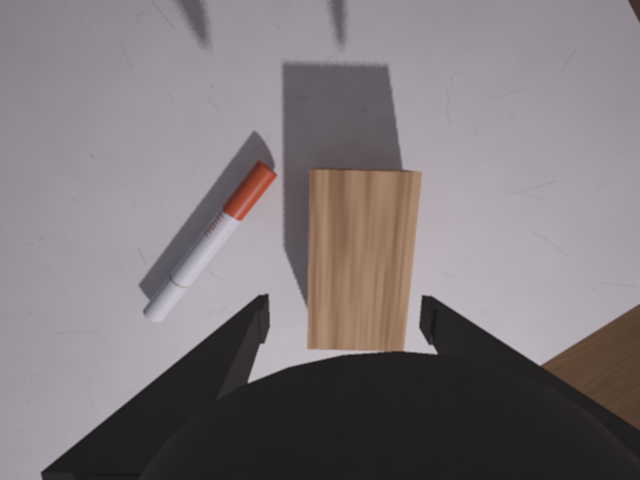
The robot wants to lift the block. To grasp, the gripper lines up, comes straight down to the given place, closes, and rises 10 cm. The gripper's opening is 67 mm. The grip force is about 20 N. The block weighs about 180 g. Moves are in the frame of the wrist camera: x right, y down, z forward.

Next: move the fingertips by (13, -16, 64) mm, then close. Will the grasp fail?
No

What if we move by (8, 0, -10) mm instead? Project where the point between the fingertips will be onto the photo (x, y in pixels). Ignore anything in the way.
(364, 315)

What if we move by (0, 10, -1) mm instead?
(344, 333)

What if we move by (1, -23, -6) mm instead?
(349, 259)

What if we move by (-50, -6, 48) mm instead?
(254, 282)

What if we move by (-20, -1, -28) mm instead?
(295, 324)

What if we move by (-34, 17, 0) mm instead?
(268, 348)

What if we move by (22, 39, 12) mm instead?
(388, 385)

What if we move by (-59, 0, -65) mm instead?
(123, 370)
